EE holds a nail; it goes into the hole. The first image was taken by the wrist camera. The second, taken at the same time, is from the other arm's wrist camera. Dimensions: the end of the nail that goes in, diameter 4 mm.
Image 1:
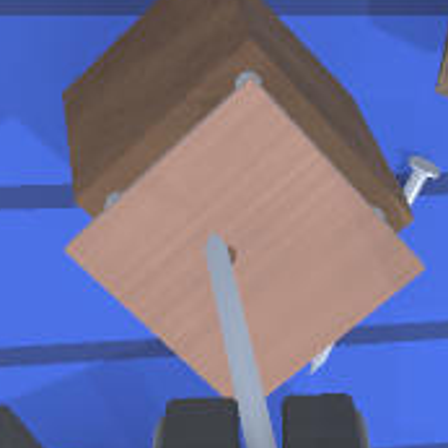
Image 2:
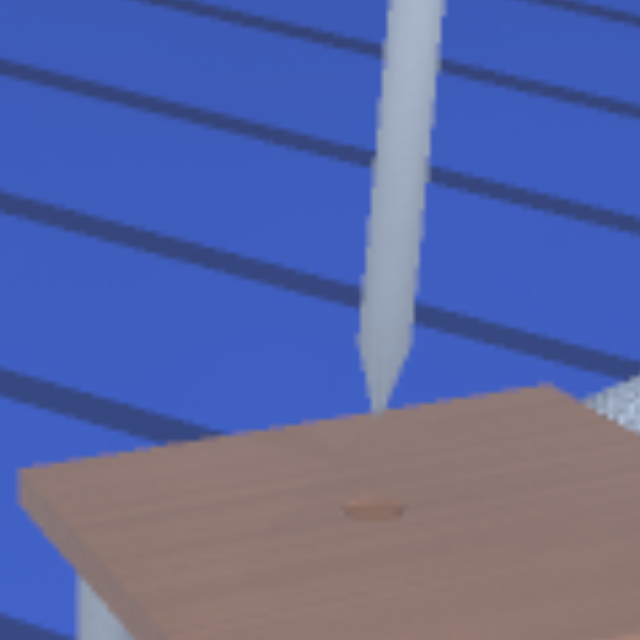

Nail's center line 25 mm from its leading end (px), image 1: (229, 305)

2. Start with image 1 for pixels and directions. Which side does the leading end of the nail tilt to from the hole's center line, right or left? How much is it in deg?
8° left

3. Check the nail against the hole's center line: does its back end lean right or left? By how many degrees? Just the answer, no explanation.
8° right
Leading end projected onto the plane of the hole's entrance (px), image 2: (377, 477)
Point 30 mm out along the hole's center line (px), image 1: (221, 329)

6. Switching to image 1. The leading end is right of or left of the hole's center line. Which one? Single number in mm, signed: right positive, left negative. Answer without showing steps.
-2

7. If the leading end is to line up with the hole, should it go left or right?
Right
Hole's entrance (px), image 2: (374, 509)
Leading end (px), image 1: (212, 233)
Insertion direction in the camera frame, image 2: [0.00, 1.00, 0.09]

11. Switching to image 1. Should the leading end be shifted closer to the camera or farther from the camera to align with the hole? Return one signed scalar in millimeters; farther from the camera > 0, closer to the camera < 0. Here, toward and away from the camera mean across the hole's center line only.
6
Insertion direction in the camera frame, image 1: [-0.04, -0.49, 0.87]
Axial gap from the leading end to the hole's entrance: 5 mm
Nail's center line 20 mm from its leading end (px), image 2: (400, 171)
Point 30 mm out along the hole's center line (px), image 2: (372, 111)
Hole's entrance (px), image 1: (223, 256)

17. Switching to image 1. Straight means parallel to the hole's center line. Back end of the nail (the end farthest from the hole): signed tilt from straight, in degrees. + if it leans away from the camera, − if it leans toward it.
5°
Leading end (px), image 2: (377, 416)
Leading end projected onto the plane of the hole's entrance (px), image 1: (213, 223)
